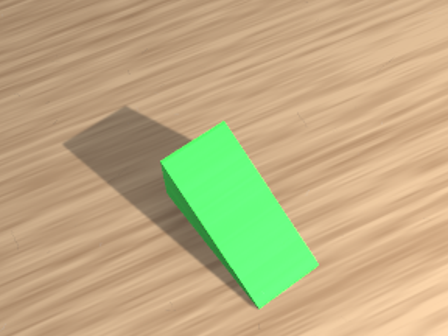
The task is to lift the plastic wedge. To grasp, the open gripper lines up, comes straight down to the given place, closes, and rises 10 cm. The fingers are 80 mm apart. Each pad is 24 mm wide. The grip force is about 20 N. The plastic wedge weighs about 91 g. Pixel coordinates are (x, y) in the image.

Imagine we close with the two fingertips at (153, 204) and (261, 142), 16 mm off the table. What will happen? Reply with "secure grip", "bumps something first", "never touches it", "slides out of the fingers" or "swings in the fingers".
secure grip
